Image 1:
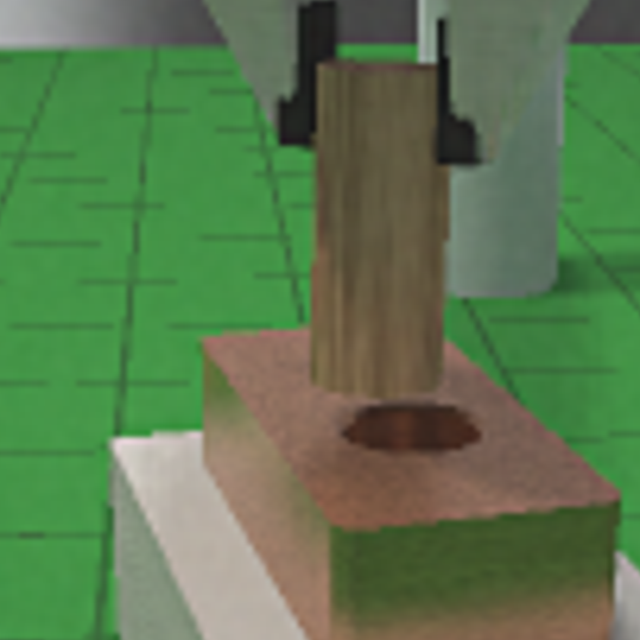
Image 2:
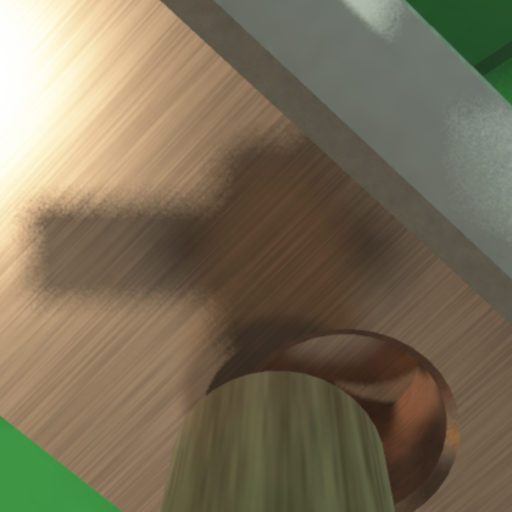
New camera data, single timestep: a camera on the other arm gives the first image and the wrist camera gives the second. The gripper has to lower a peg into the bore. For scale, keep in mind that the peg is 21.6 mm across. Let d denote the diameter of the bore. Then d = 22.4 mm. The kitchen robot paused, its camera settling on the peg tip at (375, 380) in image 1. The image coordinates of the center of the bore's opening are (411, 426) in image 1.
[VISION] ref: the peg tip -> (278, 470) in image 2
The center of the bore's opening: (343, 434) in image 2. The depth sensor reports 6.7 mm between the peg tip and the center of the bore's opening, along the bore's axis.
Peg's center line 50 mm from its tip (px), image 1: (386, 67)
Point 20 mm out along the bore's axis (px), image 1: (414, 307)
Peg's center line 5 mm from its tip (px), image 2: (277, 498)
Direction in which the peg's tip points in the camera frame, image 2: [0.01, -0.22, 0.98]
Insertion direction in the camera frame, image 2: [0.00, -0.28, 0.96]
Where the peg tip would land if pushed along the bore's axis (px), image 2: (278, 433)
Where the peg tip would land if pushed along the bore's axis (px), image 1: (374, 419)
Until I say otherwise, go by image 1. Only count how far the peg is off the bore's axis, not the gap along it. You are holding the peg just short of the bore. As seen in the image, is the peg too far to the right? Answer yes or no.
No
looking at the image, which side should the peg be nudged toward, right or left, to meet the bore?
right
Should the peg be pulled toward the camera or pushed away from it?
pulled
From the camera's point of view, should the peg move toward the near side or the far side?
Toward the near side.
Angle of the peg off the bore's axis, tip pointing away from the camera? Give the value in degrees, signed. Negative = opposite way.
-3
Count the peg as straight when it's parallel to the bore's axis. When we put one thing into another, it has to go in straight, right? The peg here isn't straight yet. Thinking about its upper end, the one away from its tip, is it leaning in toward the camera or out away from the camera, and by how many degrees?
Out away from the camera, 3 degrees.
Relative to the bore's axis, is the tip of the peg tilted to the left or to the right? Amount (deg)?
Left, 1 deg
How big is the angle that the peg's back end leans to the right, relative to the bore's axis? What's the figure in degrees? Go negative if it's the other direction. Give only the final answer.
1
